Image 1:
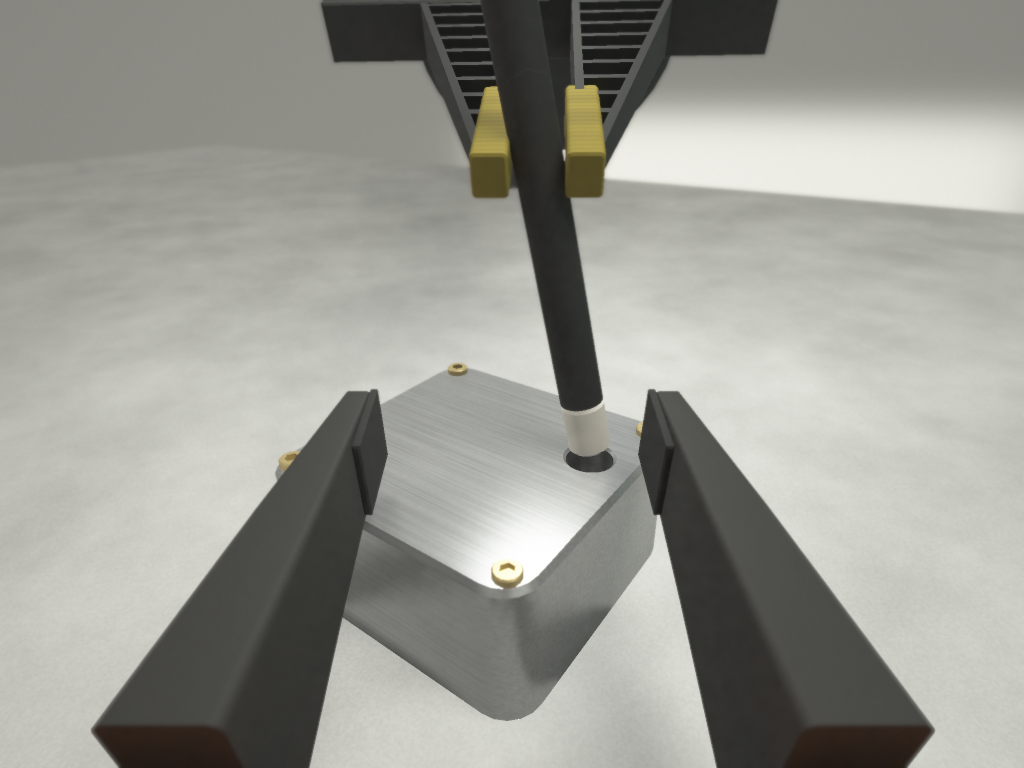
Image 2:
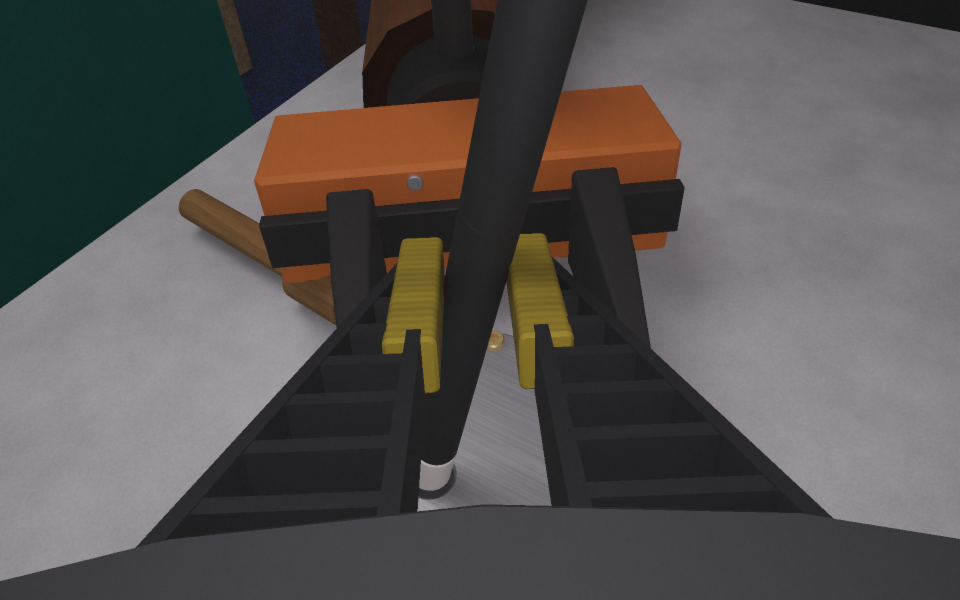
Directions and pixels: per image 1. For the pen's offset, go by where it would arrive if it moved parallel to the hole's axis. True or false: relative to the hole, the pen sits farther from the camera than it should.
True

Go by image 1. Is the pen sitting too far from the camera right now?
Yes

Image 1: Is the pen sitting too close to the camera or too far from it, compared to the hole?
Too far

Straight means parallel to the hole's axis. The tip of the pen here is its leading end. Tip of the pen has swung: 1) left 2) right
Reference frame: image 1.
2
